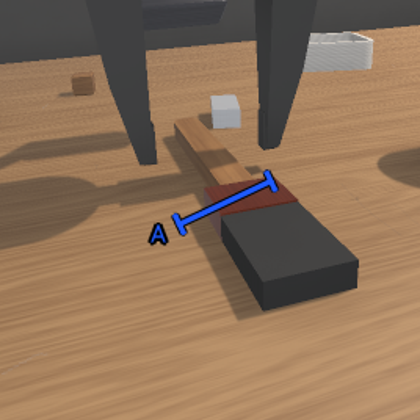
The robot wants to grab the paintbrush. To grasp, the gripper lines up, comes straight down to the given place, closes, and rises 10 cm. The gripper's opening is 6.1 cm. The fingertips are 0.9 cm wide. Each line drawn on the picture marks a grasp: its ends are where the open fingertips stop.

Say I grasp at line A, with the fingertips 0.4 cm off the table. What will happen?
It's held firmly, and lifts cleanly.
